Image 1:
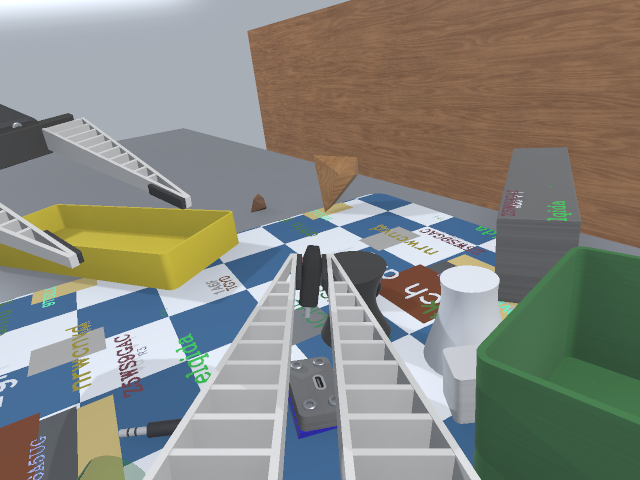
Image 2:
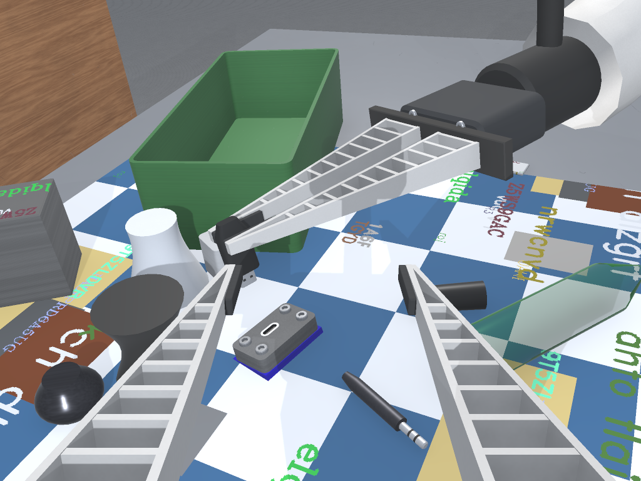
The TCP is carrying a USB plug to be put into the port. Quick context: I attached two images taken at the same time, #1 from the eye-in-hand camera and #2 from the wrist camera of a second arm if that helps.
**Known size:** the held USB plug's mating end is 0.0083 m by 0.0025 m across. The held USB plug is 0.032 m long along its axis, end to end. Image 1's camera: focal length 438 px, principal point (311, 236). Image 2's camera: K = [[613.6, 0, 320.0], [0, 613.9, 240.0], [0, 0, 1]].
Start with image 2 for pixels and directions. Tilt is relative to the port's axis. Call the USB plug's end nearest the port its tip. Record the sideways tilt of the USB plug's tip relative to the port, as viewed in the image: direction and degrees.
Right, 3°

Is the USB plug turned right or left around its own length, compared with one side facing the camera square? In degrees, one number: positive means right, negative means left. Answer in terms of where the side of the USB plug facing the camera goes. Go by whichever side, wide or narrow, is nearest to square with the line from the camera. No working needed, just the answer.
+19

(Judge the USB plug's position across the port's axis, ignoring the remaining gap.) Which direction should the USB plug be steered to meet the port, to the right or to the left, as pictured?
It should be steered to the right.

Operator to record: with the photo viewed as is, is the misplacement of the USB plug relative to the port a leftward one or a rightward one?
Leftward

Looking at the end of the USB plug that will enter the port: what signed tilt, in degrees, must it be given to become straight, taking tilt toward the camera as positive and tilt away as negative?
-4°

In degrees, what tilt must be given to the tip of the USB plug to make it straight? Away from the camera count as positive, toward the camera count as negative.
+4°

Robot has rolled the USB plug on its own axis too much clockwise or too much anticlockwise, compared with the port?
clockwise

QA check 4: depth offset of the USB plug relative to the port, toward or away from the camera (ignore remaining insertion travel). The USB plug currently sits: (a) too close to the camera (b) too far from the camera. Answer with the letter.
a

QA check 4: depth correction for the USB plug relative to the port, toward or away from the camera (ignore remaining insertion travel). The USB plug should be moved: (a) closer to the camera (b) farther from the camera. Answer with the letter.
b
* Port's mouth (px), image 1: (319, 382)
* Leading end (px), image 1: (306, 313)
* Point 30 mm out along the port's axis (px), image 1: (319, 327)
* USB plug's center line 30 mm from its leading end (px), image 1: (313, 253)
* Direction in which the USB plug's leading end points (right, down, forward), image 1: [-0.09, 0.94, 0.33]
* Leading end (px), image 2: (248, 283)
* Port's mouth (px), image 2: (269, 329)
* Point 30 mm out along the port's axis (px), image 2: (255, 278)
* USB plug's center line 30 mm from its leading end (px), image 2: (228, 225)
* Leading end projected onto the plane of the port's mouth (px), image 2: (265, 340)
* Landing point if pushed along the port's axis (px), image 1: (307, 373)
